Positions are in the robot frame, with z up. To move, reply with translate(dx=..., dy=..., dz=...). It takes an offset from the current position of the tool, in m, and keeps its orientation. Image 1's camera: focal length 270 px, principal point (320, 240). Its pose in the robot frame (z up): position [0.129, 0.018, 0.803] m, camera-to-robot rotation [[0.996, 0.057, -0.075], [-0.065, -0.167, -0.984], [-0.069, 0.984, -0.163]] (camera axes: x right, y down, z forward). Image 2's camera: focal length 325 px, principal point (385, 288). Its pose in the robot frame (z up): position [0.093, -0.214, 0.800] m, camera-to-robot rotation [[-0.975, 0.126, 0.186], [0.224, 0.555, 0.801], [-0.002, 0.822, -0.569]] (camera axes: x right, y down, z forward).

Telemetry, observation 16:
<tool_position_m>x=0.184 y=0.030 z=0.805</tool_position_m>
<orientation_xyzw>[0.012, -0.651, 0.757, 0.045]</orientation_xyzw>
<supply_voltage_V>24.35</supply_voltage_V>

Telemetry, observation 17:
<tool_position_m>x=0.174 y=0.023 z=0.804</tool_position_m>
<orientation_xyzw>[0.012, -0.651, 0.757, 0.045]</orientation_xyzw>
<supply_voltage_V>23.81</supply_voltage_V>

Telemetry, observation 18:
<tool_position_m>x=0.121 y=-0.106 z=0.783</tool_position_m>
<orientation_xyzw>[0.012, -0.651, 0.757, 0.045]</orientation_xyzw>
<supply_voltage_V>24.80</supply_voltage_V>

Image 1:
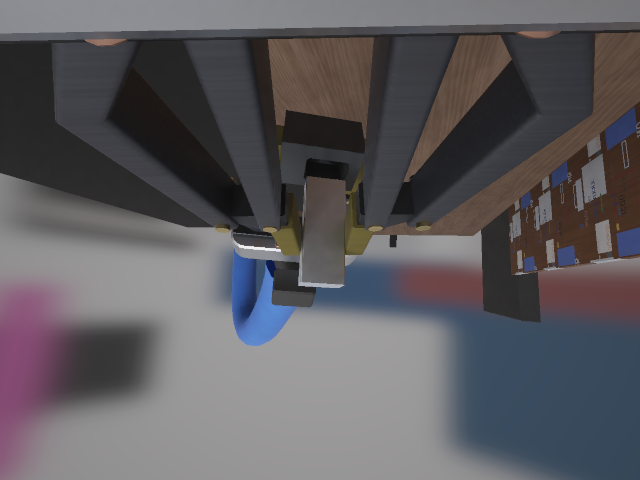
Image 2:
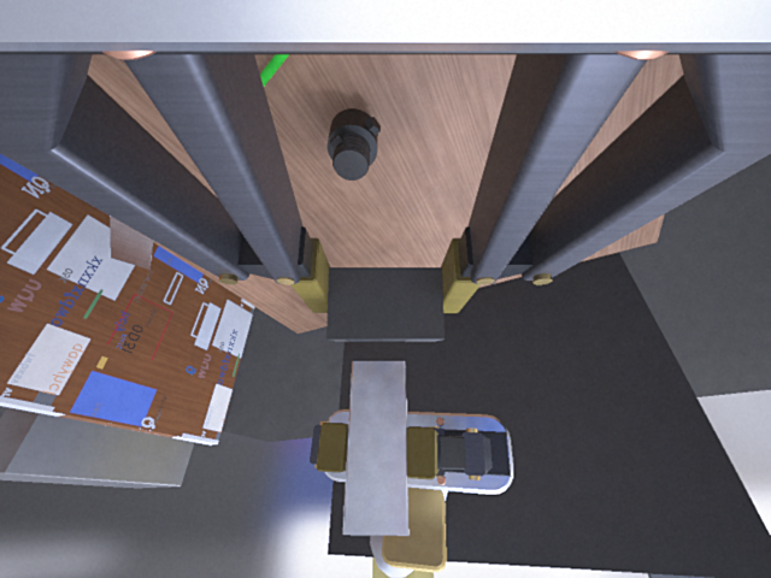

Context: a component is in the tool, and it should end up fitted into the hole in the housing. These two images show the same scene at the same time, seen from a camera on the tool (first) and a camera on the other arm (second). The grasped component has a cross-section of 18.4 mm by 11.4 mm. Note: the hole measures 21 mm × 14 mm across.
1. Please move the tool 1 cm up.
translate(dx=0.000, dy=0.000, dz=0.010)
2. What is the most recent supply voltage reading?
24.80 V
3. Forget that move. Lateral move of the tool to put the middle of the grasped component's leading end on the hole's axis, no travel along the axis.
translate(dx=0.001, dy=0.000, dz=0.000)
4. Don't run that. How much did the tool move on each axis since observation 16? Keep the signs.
x=-0.063 y=-0.136 z=-0.022
